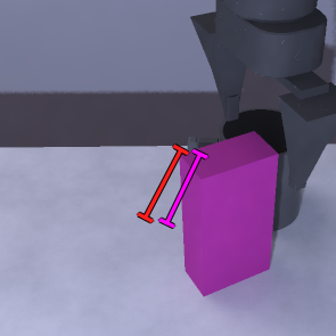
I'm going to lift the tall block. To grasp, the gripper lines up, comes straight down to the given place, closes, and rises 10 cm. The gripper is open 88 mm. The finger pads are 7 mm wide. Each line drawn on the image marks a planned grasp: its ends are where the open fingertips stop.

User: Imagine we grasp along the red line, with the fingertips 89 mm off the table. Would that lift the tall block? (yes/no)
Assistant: no
